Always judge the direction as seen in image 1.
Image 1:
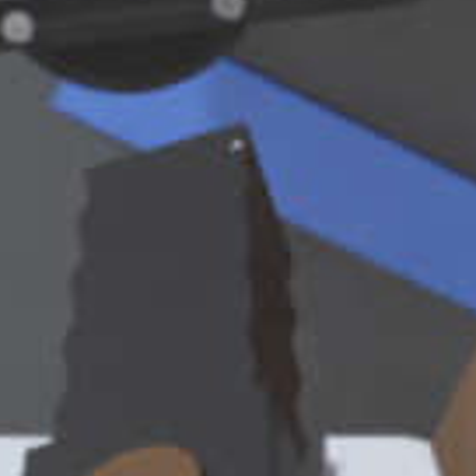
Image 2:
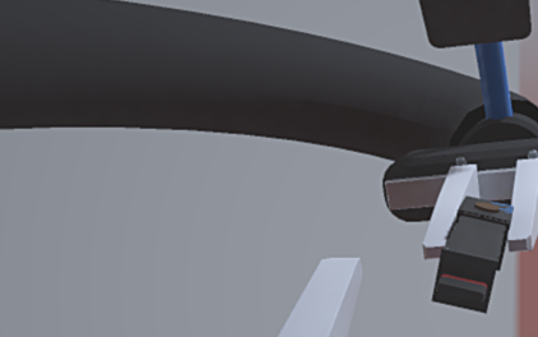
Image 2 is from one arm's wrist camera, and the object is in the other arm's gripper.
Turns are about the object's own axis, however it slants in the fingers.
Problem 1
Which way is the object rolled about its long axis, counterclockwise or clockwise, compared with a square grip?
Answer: Counterclockwise
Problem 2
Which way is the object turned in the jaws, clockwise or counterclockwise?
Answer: Counterclockwise
